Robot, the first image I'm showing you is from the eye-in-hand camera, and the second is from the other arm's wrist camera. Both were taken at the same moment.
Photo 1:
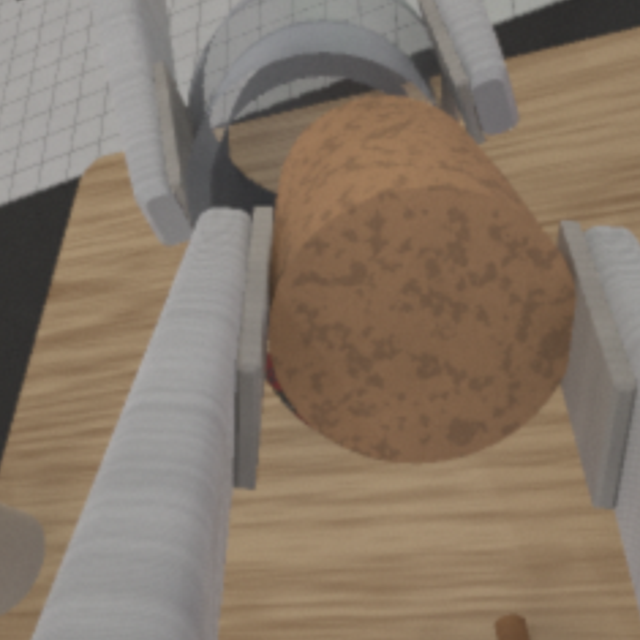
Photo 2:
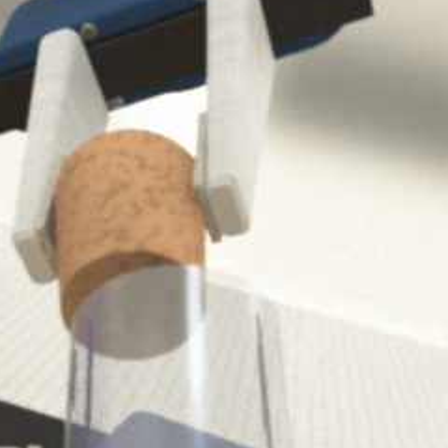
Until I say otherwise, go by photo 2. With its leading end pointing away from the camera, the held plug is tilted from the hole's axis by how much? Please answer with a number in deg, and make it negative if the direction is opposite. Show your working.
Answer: Leading end at [132, 308]
30 mm back along its center line: [130, 216]
If it were straight, that would be at [133, 198]
The difference has a component of 17.0 px farther from the camera
At about 3.41 px/mm, that's 17.0 / 3.41 = 5.0 mm
Its rear end leans asin(5.0 / 30) = 10° that way, so its leading end points closer to the camera
Answer: -10
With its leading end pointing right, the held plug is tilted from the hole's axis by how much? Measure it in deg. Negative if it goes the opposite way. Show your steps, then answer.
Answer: Leading end at [132, 308]
30 mm back along its center line: [130, 216]
If it were straight, that would be at [133, 198]
The difference has a component of 3.6 px left
At about 4.69 px/mm, that's 3.6 / 4.69 = 0.8 mm
Its rear end leans asin(0.8 / 30) = 2° that way, so its leading end points right
Answer: 2
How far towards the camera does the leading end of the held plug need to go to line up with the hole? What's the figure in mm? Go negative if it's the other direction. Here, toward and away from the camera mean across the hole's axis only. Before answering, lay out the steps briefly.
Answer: Photo 2: leading end at [132, 308], hole at [174, 334]
Photo 1: leading end at [382, 195], hole at [323, 189]
Let g be the gap along the axis, d the offset away from photo 2's camera, and s the offset to the right in photo 2
s ≈ -7.7 mm
In photo 2 it looks 5.2 mm out along the axis: 0.79 g - 0.61 d - 0.02 s = 5.2
In photo 1 it looks 0.9 mm out along the axis: 0.23 g + 0.94 d + 0.25 s = 0.9
Solving: g = 7.3 mm, d = 1.2 mm
Answer: 1.2
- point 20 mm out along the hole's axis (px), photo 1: [324, 226]
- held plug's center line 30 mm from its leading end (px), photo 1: [413, 296]
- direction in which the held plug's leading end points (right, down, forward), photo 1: [-0.03, -0.34, 0.94]
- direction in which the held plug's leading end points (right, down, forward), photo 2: [-0.03, 0.73, -0.68]
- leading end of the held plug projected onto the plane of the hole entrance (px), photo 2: [132, 339]
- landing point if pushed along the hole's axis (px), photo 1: [379, 183]
